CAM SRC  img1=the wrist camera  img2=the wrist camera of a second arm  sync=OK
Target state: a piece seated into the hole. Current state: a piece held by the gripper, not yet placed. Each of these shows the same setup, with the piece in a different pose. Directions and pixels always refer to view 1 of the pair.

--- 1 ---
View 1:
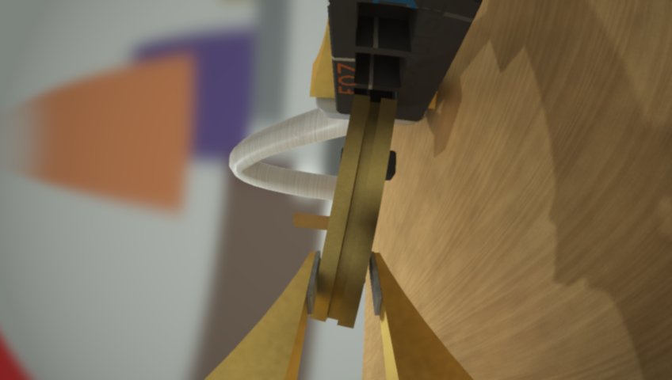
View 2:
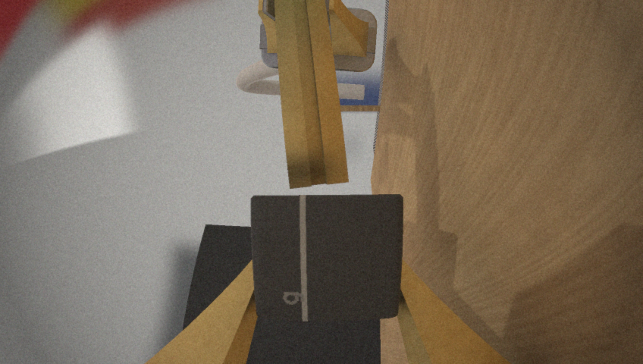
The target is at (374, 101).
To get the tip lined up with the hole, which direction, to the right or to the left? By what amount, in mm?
left, 1 mm
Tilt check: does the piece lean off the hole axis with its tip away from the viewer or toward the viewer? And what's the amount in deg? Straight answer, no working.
toward, 6 degrees
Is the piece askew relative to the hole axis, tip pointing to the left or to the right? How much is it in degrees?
right, 6 degrees
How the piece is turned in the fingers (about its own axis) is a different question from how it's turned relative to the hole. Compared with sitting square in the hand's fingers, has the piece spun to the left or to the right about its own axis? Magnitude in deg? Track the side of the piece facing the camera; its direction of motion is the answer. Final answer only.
left, 7 degrees
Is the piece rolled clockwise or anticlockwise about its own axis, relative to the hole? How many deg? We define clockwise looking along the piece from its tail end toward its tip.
anticlockwise, 6 degrees
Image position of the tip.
(375, 106)

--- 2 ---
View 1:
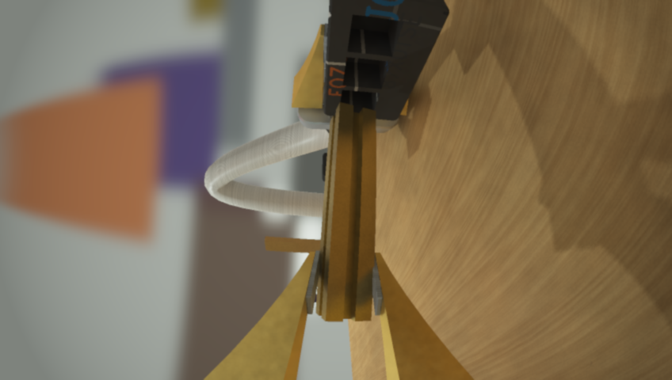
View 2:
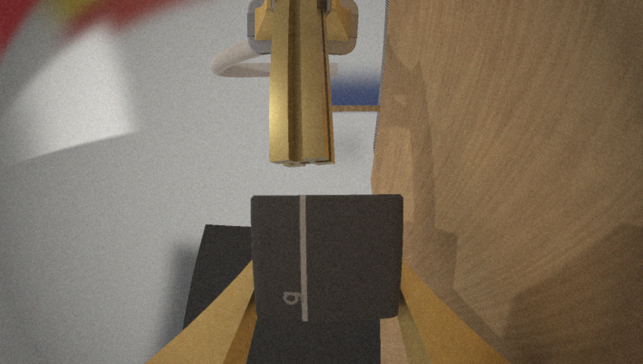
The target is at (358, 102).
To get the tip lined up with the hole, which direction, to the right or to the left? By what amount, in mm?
right, 4 mm
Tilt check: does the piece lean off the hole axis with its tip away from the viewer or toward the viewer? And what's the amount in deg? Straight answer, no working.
0 degrees
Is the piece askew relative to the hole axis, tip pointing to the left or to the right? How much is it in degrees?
right, 2 degrees
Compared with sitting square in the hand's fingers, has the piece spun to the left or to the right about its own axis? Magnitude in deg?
right, 18 degrees
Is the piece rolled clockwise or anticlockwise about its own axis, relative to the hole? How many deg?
clockwise, 12 degrees
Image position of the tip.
(352, 116)

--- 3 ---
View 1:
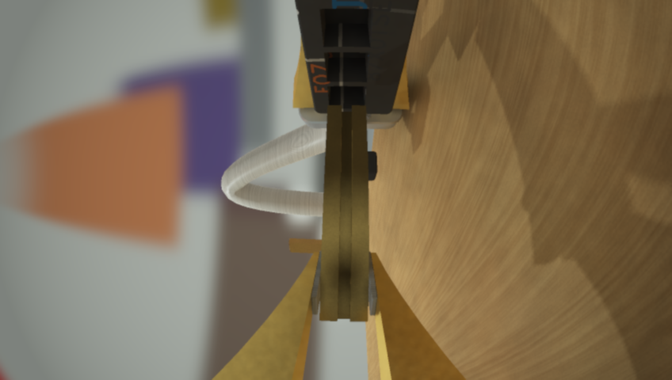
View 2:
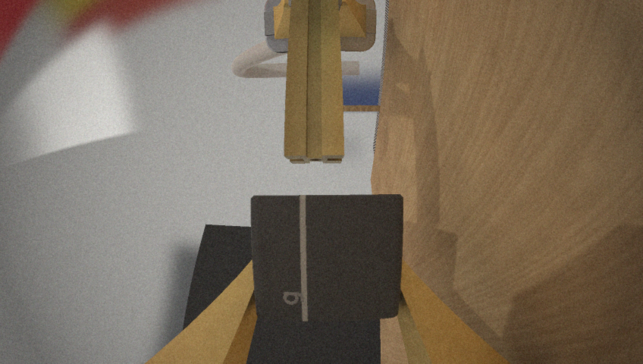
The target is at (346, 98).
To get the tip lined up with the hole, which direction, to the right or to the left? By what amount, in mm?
0 mm
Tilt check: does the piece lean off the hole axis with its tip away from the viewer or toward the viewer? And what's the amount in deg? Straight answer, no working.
0 degrees
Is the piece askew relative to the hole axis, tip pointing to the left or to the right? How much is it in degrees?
0 degrees
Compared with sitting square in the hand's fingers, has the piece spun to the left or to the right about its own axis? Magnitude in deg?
0 degrees
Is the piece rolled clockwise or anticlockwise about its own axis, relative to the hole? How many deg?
0 degrees
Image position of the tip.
(346, 116)

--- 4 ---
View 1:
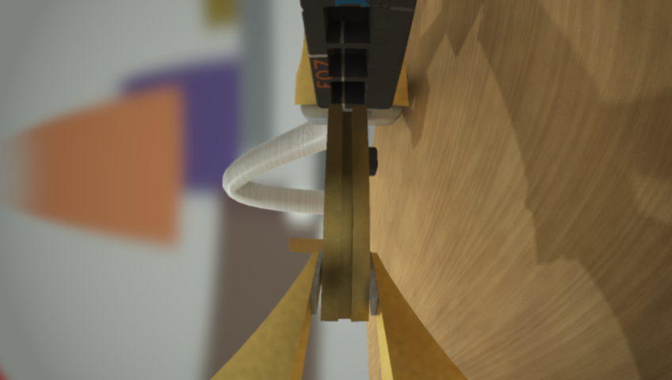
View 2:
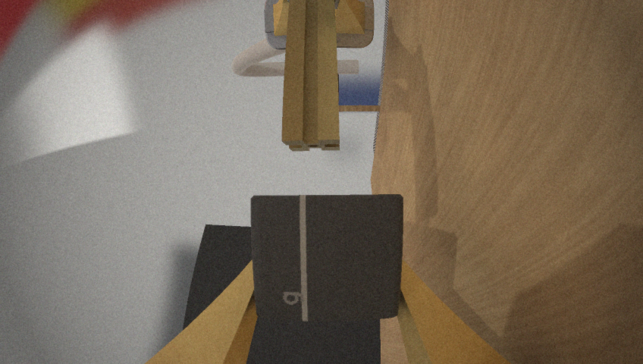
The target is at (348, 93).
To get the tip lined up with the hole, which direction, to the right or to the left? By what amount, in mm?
right, 1 mm
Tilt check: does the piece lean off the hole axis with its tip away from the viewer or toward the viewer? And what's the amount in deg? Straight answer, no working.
0 degrees
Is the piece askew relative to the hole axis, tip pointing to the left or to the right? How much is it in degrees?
0 degrees
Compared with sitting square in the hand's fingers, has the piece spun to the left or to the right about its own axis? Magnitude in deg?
right, 3 degrees
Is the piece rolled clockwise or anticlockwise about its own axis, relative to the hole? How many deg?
clockwise, 3 degrees
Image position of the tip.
(346, 116)

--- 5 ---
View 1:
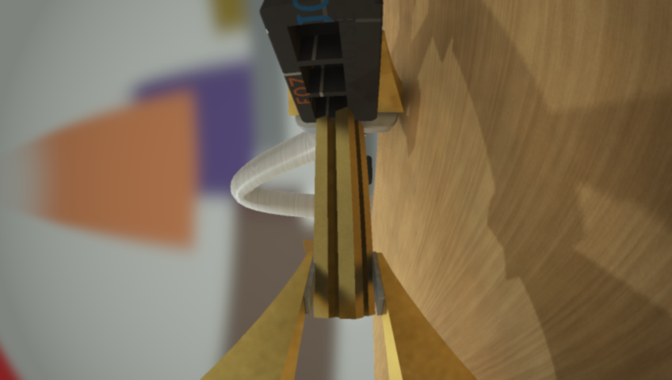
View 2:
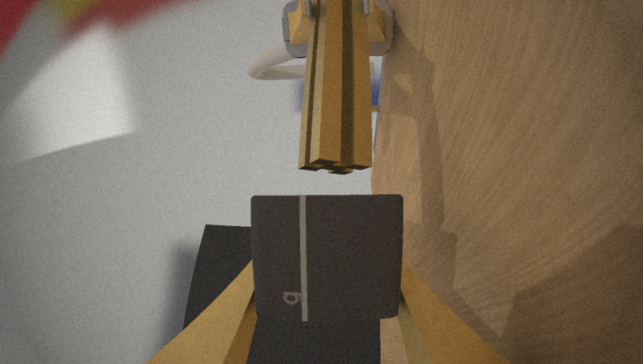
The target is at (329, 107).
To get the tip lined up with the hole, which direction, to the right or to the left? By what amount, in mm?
left, 7 mm
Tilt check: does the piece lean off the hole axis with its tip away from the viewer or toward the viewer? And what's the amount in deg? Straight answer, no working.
away, 5 degrees
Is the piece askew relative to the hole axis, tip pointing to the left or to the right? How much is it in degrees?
left, 2 degrees
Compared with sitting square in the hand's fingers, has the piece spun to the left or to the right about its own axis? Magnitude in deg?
left, 29 degrees
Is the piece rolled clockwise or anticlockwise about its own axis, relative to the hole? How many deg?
anticlockwise, 26 degrees
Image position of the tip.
(340, 122)

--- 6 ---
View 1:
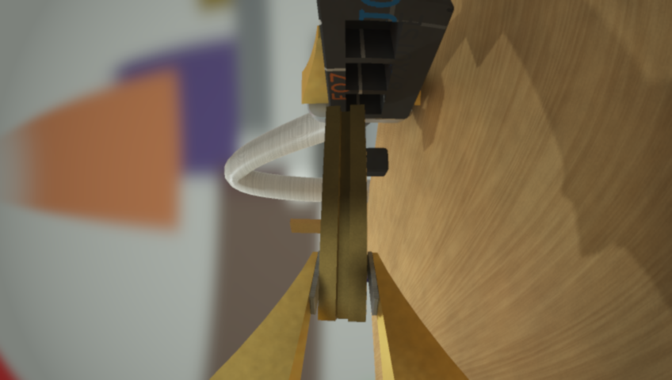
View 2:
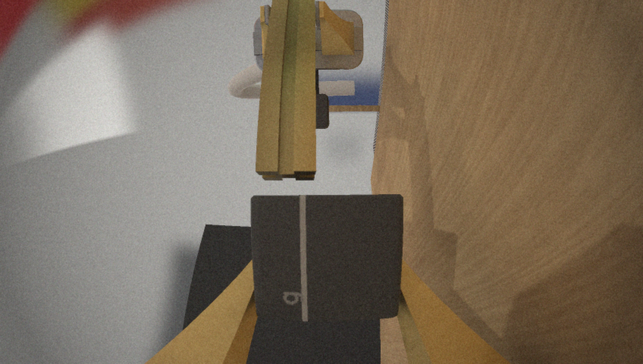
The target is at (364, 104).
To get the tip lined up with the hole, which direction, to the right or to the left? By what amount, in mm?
right, 10 mm
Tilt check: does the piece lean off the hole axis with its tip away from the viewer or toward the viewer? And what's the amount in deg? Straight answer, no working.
away, 5 degrees
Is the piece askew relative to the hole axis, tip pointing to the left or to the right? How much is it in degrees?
0 degrees
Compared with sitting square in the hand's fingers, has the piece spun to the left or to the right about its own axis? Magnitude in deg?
left, 5 degrees
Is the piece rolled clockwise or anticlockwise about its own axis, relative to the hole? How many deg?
anticlockwise, 5 degrees
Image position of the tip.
(346, 116)
